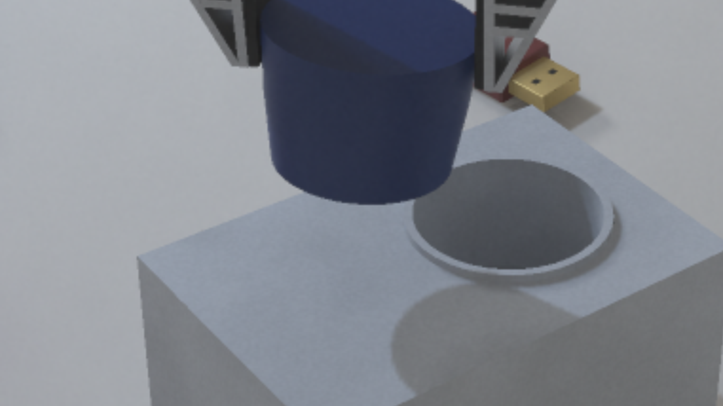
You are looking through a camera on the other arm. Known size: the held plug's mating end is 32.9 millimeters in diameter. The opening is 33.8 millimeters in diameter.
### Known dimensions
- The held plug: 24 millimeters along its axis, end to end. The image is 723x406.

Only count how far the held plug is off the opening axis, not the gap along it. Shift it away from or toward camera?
Away

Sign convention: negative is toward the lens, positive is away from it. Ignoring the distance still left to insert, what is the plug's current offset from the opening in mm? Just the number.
-13

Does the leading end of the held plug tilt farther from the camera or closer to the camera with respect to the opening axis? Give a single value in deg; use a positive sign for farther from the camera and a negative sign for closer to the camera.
-4

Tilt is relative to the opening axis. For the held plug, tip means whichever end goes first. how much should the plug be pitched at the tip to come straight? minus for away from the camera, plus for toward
-4°

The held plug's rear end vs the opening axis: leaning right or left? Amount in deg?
5° right

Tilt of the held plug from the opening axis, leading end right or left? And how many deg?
5° left
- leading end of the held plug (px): (362, 158)
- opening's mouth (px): (508, 211)
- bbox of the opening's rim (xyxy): [412, 158, 604, 269]
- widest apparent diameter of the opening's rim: 192 px
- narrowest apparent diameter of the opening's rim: 110 px
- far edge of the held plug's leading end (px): (365, 116)
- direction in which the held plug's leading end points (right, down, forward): [-0.13, 0.89, 0.45]
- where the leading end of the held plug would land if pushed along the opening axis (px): (364, 255)
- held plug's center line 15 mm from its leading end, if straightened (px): (360, 79)
